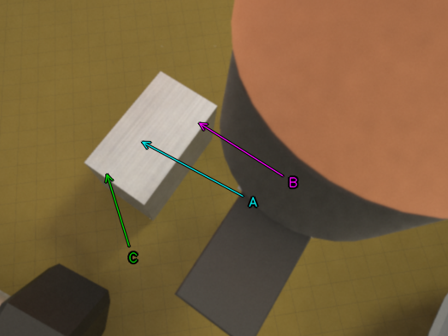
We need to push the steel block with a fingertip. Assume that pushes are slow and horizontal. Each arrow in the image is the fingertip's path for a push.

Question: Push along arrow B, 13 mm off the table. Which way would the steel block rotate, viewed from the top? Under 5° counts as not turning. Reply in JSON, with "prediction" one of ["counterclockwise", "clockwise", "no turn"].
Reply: {"prediction": "counterclockwise"}

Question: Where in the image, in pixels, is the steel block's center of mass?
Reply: [156, 149]

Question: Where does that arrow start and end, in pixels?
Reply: From [282, 175] to [199, 123]
